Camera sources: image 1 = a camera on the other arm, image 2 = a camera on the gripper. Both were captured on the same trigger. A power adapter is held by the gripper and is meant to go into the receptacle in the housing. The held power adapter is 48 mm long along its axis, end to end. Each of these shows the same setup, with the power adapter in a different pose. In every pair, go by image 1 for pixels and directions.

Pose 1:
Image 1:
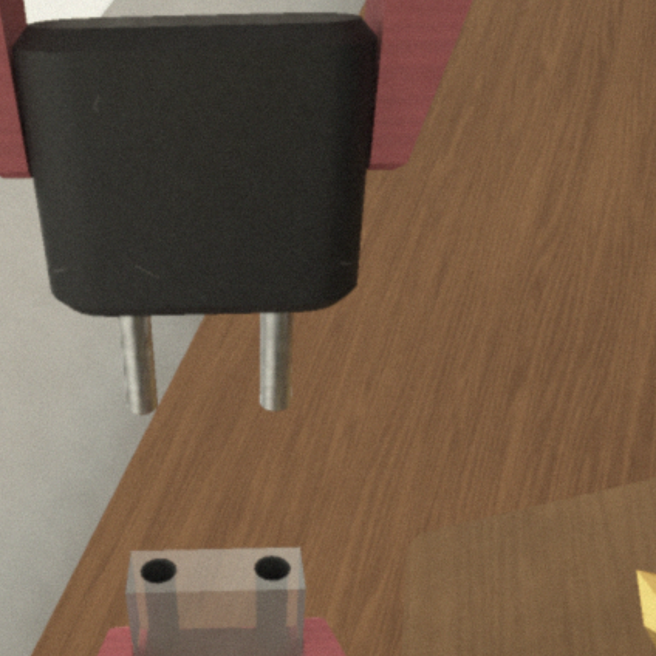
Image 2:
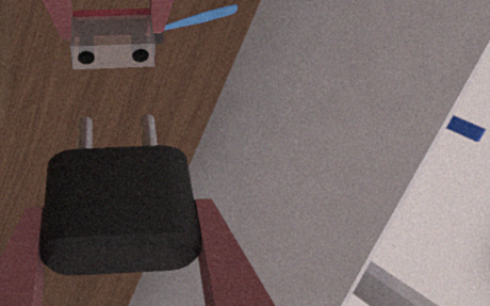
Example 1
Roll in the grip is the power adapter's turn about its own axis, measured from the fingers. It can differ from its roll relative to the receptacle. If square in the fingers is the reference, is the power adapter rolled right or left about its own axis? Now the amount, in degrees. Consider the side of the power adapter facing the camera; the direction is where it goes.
0°
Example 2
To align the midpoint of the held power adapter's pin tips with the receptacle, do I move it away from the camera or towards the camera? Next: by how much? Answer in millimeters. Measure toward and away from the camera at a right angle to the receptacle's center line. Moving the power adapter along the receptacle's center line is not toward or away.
0 mm

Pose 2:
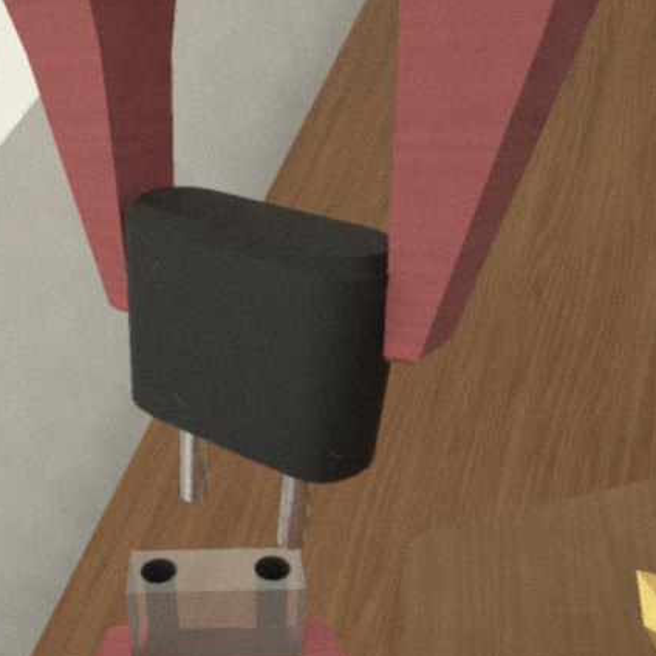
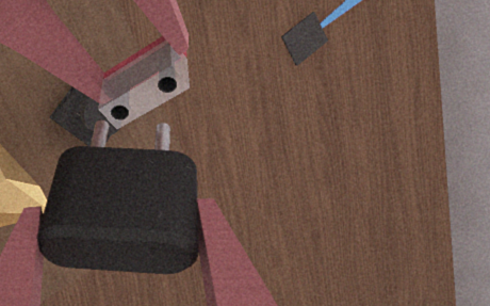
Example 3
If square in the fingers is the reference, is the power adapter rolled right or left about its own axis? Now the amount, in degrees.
0°
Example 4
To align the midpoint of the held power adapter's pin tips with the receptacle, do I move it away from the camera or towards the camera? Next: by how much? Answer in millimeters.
1 mm towards

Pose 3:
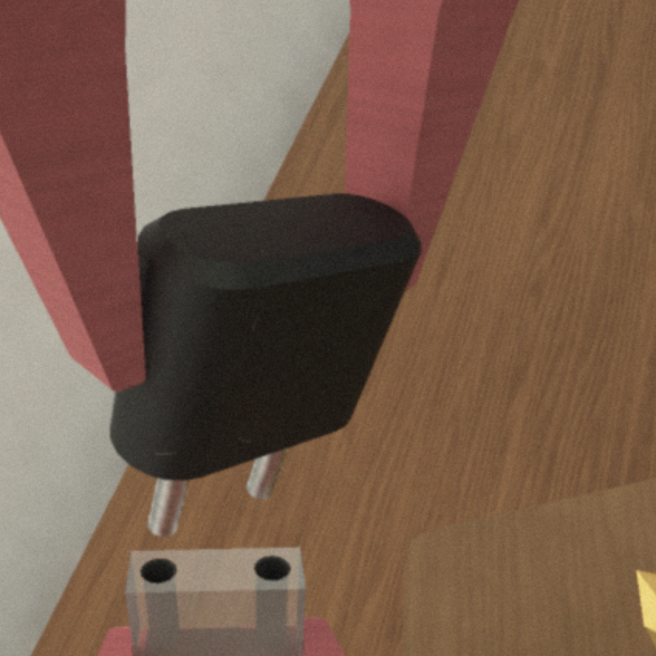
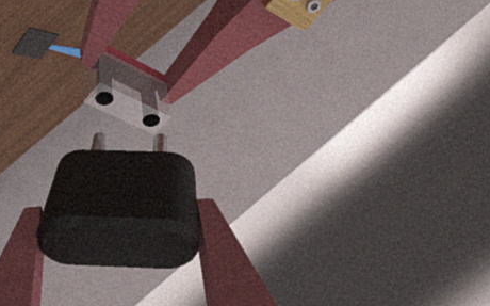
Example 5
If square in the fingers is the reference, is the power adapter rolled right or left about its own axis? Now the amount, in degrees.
0°
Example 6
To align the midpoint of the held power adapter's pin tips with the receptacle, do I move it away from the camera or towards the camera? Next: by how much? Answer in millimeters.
0 mm

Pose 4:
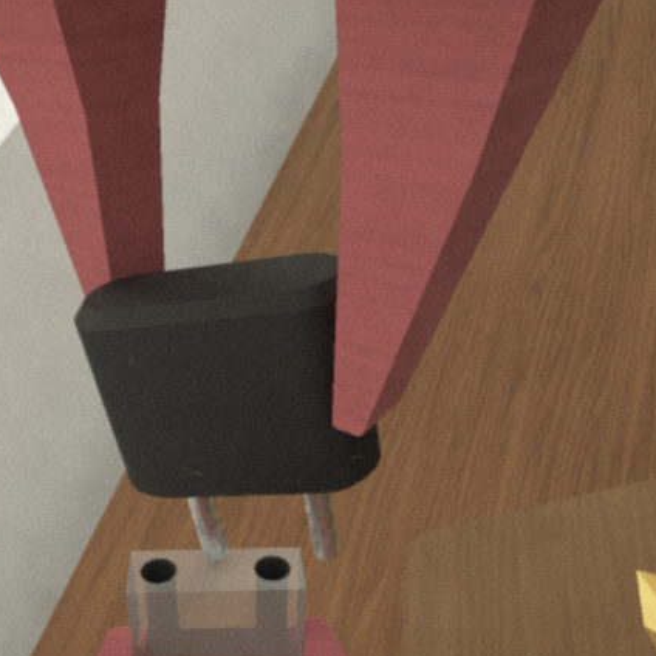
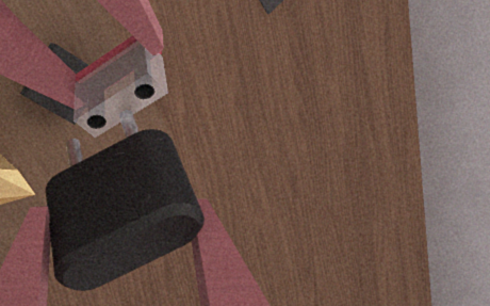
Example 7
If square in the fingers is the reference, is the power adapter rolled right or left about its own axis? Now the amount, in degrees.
25° right
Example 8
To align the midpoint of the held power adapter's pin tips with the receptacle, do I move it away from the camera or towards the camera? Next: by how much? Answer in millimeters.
1 mm towards

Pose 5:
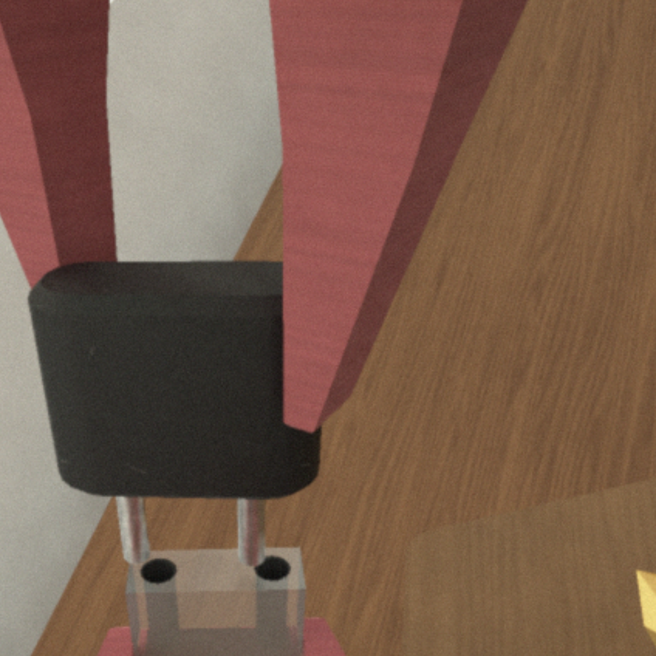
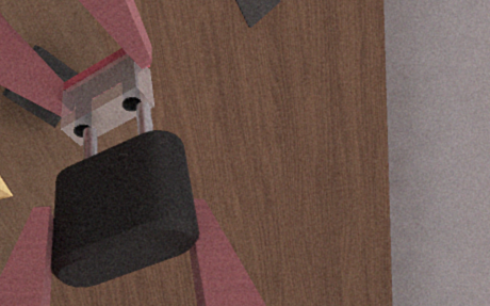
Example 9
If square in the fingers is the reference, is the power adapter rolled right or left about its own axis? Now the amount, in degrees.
30° right
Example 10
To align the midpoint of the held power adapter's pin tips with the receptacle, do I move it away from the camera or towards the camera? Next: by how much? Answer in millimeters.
0 mm

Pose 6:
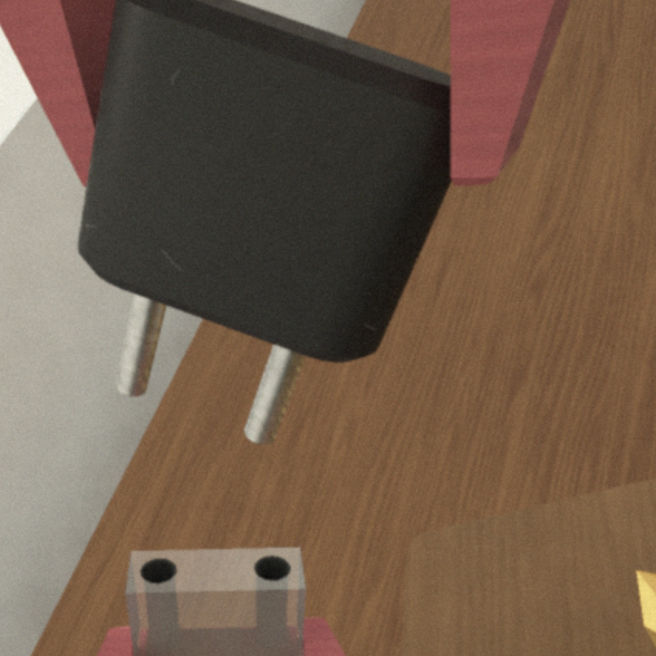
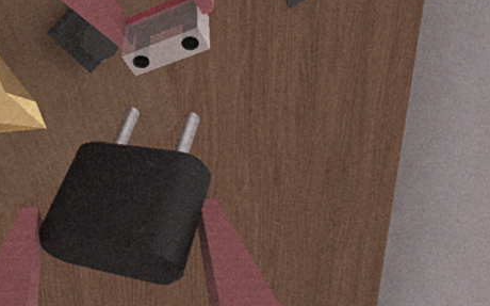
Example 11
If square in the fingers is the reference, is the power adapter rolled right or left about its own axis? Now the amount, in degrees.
16° right
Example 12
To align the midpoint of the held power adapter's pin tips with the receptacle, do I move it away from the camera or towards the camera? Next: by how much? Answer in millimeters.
4 mm away
